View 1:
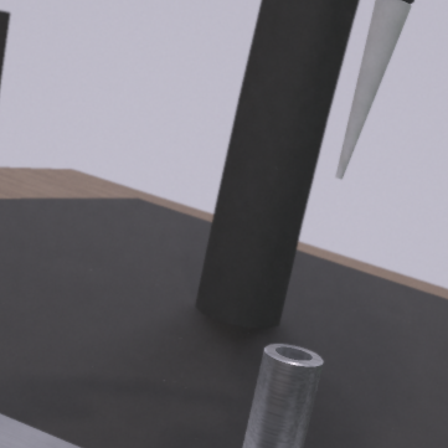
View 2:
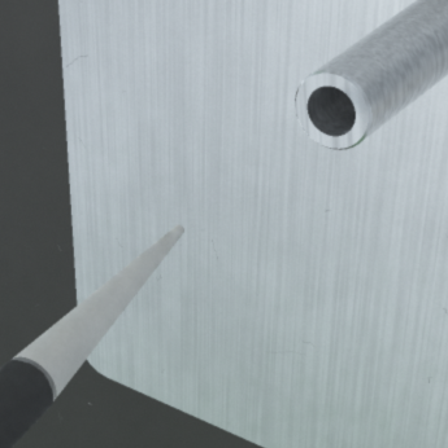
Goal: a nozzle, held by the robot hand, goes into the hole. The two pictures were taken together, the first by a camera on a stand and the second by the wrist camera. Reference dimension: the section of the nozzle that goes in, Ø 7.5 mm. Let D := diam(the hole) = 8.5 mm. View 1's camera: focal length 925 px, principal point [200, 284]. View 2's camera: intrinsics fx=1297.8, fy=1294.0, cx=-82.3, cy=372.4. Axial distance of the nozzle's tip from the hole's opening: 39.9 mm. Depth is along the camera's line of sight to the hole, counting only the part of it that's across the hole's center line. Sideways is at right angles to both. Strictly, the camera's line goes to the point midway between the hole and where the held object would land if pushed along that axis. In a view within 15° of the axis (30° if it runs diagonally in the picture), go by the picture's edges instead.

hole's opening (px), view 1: [294, 353]
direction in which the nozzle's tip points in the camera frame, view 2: [0.61, -0.57, 0.55]
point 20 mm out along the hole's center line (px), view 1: [313, 267]
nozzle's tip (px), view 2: [179, 229]
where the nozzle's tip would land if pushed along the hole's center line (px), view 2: [330, 117]
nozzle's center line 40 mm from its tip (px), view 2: [20, 392]
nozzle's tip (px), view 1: [338, 178]
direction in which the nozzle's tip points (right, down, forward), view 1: [-0.28, 0.95, 0.15]

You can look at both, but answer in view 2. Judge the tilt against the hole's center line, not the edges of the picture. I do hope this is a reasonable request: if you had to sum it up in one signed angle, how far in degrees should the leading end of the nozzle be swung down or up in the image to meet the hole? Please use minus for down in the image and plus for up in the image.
-7°

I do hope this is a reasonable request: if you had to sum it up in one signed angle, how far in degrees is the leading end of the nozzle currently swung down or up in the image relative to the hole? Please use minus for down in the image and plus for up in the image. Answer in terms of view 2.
+7°
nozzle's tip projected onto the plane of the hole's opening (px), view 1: [298, 355]
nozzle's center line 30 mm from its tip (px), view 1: [382, 38]

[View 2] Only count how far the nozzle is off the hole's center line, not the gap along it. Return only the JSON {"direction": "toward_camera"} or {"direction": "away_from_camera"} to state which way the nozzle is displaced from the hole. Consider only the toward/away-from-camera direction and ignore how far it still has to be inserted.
{"direction": "away_from_camera"}

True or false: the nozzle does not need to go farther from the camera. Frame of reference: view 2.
True
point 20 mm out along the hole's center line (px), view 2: [259, 164]
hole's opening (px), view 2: [331, 111]

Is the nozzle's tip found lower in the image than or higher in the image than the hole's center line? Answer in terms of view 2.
lower

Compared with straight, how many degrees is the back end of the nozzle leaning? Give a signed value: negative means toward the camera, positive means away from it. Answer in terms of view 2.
-3°

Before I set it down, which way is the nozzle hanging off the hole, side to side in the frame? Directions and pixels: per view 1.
Right

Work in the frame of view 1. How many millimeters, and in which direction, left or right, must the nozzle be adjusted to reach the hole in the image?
1 mm, left
